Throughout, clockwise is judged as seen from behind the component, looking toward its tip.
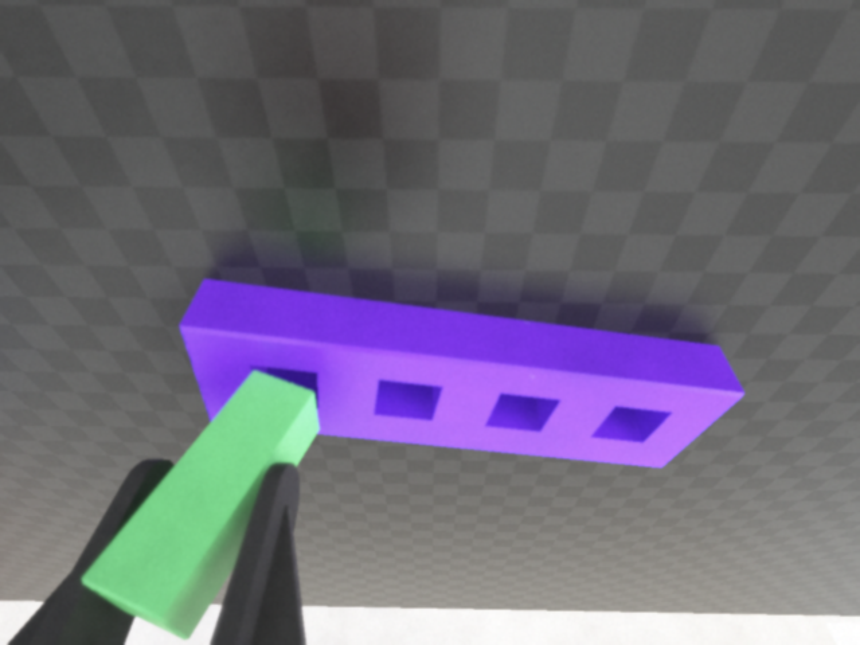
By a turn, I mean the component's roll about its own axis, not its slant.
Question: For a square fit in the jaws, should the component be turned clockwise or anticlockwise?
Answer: anticlockwise
